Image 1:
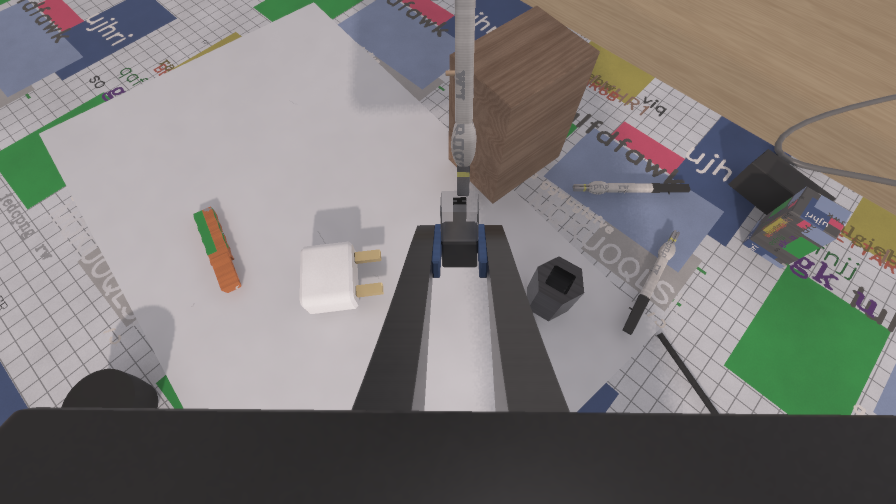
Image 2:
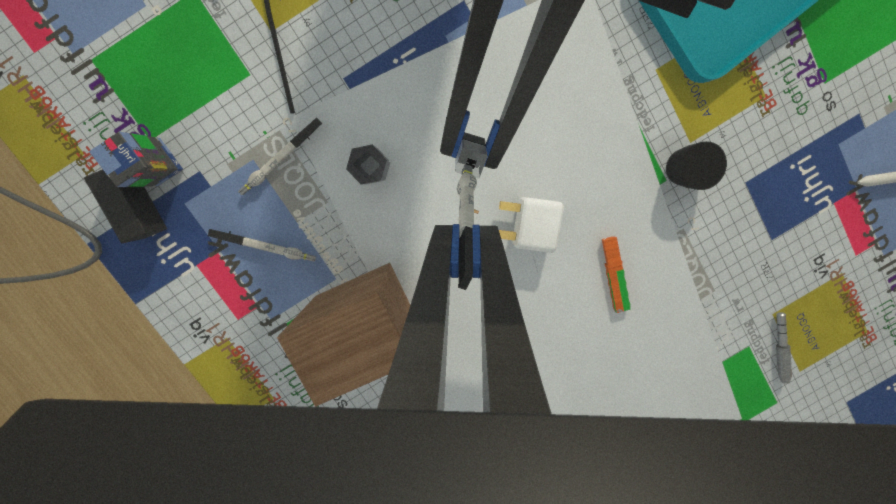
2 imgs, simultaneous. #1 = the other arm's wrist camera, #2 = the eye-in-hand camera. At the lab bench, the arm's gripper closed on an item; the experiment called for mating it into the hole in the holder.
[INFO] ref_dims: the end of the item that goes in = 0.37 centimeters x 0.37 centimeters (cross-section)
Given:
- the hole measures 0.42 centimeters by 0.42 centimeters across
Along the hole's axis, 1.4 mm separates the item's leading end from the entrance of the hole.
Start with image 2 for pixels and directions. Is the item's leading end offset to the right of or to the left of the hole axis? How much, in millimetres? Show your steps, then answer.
Tip at (467, 168), hole at (470, 163)
Gap along the axis ≈ 1.4 mm
Pushed straight in, it lands at (466, 167)
Its miss has a component of 4.1 px left
Scale that way ≈ 2.21 px/mm
Offset = 4.1 / 2.21 = 1.9 mm
Answer: 1.9 mm left
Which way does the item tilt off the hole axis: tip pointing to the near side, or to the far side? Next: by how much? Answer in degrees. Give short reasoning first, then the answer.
Tip at (467, 168)
50 mm back along its center line: (466, 227)
If it were straight, that would be at (468, 223)
The difference has a component of 4.3 px to the far side
At about 2.46 px/mm, that's 4.3 / 2.46 = 1.7 mm
Its back end leans asin(1.7 / 50) = 2° that way, so its tip points to the near side
Answer: 2° to the near side
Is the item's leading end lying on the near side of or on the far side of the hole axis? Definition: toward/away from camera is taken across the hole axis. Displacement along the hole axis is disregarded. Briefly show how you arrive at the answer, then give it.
Image 2: tip at (467, 168), hole at (470, 163)
Image 1: tip at (463, 193), hole at (459, 200)
Let g be the gap along the axis, d the offset away from image 2's camera, and s the offset to the right in image 2
s ≈ -1.8 mm
In image 2 it looks 1.9 mm out along the axis: 0.37 g + 0.93 d + 0.01 s = 1.9
In image 1 it looks 2.3 mm out along the axis: 0.84 g + 0.52 d - 0.19 s = 2.3
Solving: g = 1.4 mm, d = 1.5 mm
Answer: Far side
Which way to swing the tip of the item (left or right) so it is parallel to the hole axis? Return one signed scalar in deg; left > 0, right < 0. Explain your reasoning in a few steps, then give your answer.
Tip at (467, 168)
50 mm back along its center line: (466, 227)
If it were straight, that would be at (468, 223)
The difference has a component of 2.3 px left
At about 2.84 px/mm, that's 2.3 / 2.84 = 0.8 mm
Its back end leans asin(0.8 / 50) = 1° that way, so its tip points right
Answer: 1
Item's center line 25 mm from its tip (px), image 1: (464, 115)
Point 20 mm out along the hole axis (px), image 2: (471, 182)
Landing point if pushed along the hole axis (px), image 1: (463, 197)
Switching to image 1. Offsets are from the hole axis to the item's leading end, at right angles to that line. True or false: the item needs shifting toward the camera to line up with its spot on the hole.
True
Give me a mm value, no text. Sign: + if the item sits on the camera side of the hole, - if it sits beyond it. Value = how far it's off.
-2.1
